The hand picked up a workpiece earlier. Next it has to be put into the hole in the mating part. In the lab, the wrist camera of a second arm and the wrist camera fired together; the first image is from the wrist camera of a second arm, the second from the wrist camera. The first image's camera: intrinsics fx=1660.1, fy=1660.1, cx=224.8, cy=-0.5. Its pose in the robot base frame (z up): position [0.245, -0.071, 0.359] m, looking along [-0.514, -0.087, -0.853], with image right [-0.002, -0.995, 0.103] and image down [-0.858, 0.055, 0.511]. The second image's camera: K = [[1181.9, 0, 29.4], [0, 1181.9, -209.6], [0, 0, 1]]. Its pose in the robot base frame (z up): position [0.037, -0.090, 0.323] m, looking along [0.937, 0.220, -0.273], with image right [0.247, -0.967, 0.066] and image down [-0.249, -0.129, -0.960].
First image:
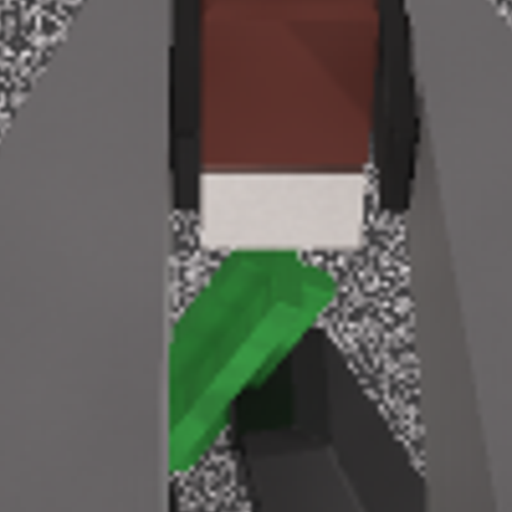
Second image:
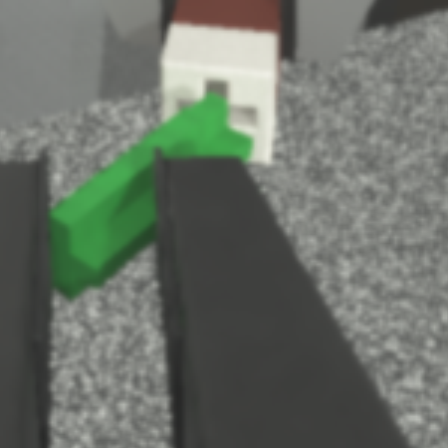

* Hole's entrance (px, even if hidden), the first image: (277, 195)
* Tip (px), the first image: (288, 266)
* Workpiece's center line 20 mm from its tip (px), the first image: (175, 408)
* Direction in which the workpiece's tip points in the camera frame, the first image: [0.48, -0.71, -0.51]
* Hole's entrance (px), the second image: (215, 114)
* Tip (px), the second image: (218, 130)
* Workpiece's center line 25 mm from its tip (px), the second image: (68, 252)
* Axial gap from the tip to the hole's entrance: 5.9 mm
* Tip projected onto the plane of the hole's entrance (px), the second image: (224, 98)
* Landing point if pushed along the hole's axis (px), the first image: (291, 215)
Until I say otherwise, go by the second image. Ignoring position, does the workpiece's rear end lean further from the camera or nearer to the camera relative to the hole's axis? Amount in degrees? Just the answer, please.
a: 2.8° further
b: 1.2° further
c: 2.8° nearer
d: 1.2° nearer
a
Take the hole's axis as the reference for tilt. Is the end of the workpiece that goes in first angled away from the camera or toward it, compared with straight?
toward
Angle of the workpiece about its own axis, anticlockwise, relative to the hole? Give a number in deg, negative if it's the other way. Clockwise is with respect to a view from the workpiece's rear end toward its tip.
0.0
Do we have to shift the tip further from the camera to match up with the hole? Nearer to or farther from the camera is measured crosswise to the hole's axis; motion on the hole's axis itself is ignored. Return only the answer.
Yes
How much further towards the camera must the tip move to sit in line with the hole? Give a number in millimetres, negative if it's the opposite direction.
-2.4
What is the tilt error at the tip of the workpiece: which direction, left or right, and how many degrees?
Right, 28.4°
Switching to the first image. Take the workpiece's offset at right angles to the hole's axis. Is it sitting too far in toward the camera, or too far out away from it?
Too far in toward the camera
